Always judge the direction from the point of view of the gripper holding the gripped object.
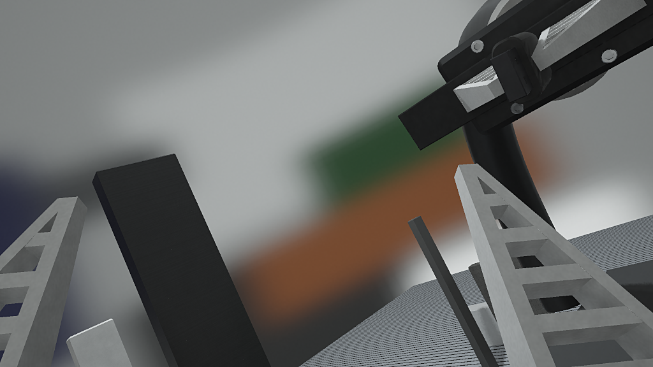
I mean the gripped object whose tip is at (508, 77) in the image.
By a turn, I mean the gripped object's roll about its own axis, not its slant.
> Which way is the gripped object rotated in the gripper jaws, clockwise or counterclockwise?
counterclockwise
